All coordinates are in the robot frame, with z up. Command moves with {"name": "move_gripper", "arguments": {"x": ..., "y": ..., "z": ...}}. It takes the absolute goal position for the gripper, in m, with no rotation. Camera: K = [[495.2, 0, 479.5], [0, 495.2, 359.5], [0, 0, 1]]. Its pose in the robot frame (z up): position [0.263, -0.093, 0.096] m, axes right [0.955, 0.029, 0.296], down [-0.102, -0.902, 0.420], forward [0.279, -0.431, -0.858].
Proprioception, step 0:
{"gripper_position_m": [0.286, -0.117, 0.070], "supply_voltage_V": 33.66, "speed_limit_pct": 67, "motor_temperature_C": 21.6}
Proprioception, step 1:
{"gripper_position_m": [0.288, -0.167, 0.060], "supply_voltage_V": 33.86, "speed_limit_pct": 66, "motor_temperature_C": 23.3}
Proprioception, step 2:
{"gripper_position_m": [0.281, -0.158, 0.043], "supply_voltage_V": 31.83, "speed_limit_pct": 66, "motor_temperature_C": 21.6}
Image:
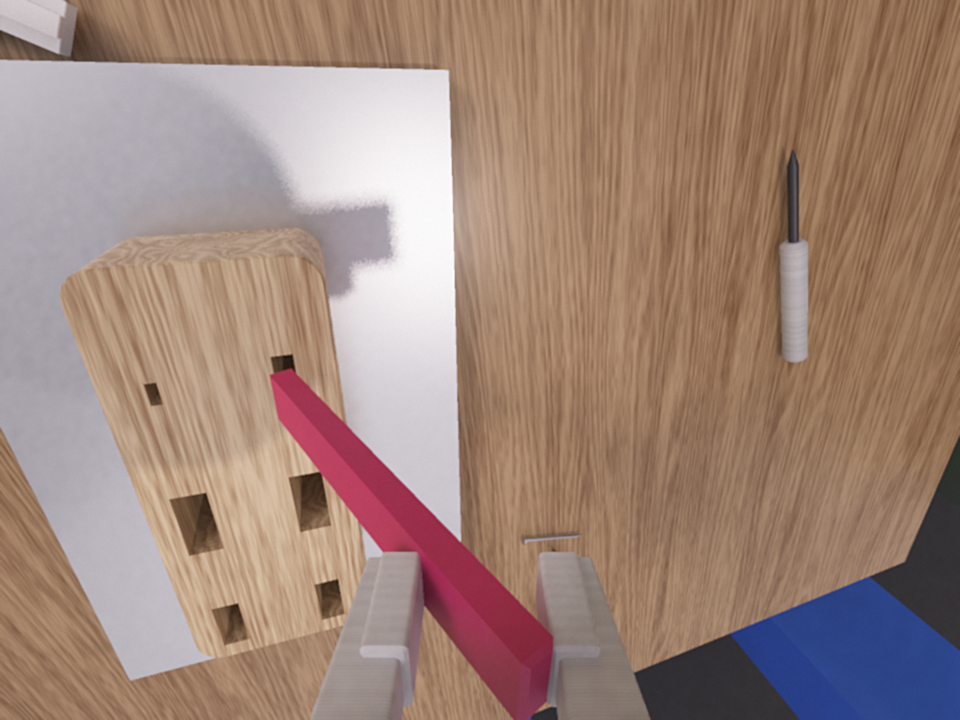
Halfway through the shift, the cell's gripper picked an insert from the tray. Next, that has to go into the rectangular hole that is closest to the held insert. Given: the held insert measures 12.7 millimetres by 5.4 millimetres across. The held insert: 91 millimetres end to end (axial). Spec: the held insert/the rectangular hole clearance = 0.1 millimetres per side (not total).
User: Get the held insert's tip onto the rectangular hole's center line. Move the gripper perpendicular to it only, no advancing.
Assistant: {"name": "move_gripper", "arguments": {"x": 0.281, "y": -0.159, "z": 0.043}}

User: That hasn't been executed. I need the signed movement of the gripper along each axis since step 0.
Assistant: [-0.005, -0.041, -0.027]

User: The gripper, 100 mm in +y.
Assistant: {"name": "move_gripper", "arguments": {"x": 0.281, "y": -0.058, "z": 0.043}}
